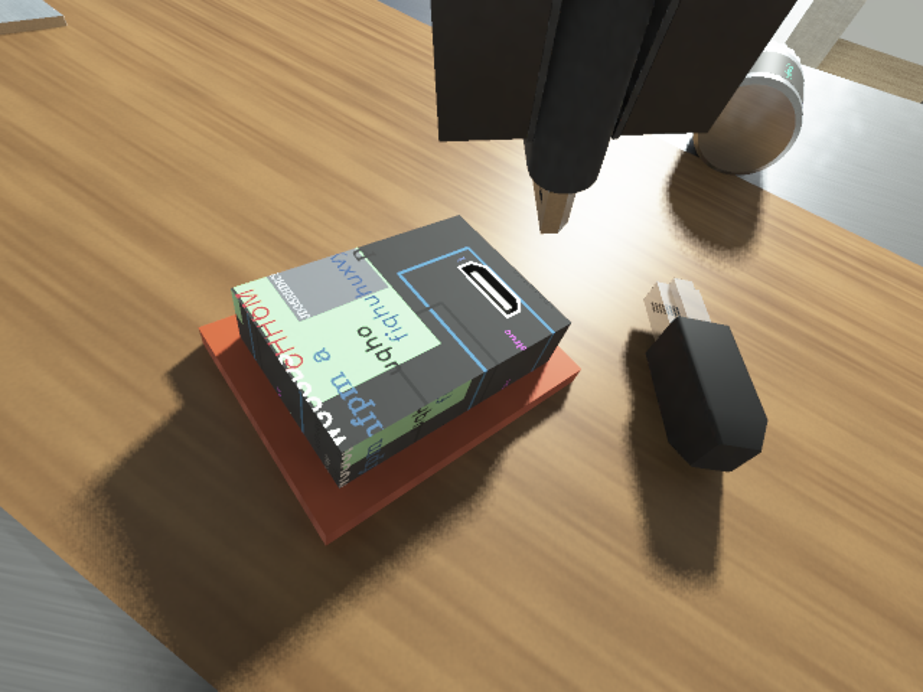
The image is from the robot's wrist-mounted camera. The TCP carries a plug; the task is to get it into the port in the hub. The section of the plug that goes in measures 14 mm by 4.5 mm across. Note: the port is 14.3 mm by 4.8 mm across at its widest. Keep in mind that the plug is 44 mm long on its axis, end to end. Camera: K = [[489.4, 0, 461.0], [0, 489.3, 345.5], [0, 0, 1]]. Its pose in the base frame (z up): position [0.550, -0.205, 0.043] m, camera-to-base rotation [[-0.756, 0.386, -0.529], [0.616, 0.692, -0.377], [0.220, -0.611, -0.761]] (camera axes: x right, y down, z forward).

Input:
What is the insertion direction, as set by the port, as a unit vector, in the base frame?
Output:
[0.00, 0.00, -1.00]
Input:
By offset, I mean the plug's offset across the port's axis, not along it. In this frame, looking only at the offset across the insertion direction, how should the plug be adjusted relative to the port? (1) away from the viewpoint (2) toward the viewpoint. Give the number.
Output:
1
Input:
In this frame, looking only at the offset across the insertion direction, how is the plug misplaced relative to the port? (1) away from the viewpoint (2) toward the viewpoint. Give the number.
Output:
2
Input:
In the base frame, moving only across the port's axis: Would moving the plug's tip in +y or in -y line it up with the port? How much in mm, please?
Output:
-y, 4.3 mm
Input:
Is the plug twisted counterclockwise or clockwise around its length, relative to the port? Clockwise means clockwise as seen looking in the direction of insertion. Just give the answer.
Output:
clockwise
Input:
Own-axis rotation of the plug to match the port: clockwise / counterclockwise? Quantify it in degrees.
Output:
counterclockwise, 35 degrees
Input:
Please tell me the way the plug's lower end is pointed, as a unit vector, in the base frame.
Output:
[-0.30, -0.02, -0.95]
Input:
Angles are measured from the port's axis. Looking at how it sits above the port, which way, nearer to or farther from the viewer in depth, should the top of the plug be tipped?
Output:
Away from the viewer
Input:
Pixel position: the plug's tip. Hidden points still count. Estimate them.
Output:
x=549, y=199
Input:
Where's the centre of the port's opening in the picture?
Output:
x=491, y=287
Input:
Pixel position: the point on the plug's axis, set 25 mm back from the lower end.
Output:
x=584, y=38
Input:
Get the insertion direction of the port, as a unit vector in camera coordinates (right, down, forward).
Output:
[-0.22, 0.61, 0.76]
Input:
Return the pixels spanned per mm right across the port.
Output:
5.1
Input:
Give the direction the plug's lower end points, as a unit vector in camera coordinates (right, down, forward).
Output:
[0.00, 0.45, 0.89]
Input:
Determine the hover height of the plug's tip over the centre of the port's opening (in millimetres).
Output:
23.7 mm
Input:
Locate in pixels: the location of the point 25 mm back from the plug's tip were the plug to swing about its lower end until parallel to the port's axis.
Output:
x=624, y=21
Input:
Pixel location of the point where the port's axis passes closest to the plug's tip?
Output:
x=531, y=183
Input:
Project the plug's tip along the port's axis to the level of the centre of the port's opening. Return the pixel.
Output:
x=505, y=301
